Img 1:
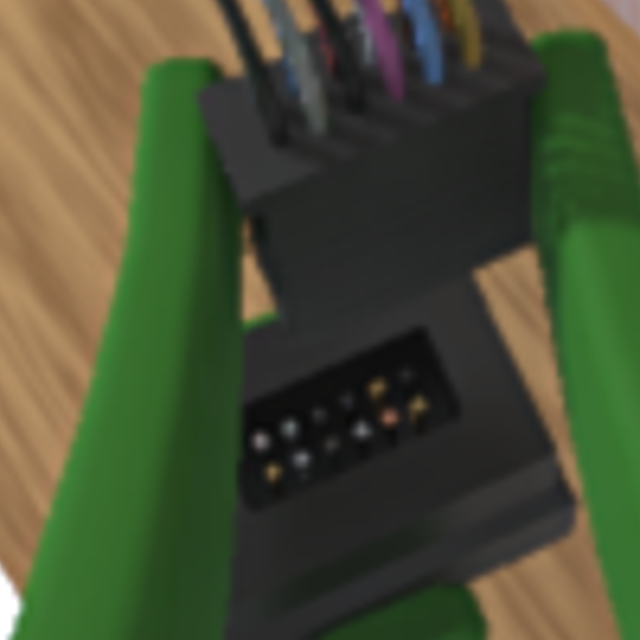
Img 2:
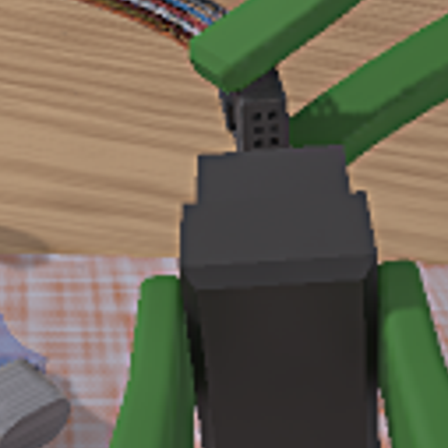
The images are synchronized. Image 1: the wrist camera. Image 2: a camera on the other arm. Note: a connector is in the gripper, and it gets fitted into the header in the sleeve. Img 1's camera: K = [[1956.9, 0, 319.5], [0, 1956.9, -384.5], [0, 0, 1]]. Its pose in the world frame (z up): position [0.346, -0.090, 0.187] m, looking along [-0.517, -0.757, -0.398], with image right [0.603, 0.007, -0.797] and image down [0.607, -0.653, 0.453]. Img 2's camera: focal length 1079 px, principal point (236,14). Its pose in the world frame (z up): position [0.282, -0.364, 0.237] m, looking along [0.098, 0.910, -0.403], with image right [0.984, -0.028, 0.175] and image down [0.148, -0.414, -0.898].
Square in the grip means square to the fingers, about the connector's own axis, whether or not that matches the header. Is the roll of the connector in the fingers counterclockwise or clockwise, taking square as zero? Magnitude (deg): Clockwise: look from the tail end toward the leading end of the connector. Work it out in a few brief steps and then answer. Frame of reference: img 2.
Across its leading end, its midline runs from (243,152) to (290,145)
Square in the fingers, that would run from (245,158) to (288,139)
So it's rolled about 20° counterclockwise
Answer: 20° counterclockwise
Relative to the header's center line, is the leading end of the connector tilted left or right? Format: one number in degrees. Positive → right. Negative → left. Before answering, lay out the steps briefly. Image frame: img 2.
Leading end at (267,149)
10 mm back along its center line: (257,114)
If it were straight, that would be at (264,113)
The difference has a component of 7.5 px left
At about 6.02 px/mm, that's 7.5 / 6.02 = 1.2 mm
Its tail end leans asin(1.2 / 10) = 7° that way, so its leading end points right
Answer: 7
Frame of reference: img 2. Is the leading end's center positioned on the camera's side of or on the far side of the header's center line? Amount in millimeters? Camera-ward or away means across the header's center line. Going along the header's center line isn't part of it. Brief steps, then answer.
Img 2: leading end at (267,149), header at (276,238)
Img 1: leading end at (396,251), header at (339,417)
Let g be the gap along the axis, d the offset away from img 2's camera, and s the offset to the right in img 2
s ≈ -0.5 mm
In img 2 it looks 13.9 mm out along the axis: 0.65 g - 0.76 d = 13.9
In img 1 it looks 5.6 mm across the axis (right is positive): 0.97 d + 0.24 s = 5.6
Solving: g = 28.3 mm, d = 5.9 mm
Answer: 5.9 mm to the far side
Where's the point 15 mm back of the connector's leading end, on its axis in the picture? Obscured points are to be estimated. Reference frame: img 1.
(378,137)
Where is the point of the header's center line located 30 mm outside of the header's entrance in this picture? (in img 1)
(317,283)
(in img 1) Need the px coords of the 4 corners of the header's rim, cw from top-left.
(211,418), (424,322), (467,415), (248,516)
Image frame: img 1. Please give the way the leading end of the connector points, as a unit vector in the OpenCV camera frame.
[0.10, 0.70, 0.71]
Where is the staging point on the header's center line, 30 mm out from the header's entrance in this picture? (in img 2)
(267,111)
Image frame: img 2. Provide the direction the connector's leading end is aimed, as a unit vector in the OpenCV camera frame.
[0.14, 0.47, -0.87]
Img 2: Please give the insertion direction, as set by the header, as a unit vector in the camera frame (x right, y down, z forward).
[0.01, 0.48, -0.88]
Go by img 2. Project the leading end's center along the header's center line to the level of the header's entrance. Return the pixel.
(275,272)
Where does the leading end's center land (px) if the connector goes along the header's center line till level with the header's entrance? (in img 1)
(405,380)
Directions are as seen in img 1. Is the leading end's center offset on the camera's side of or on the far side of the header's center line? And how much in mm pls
2.2 mm to the far side
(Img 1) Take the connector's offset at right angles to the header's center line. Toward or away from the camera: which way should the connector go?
Toward the camera
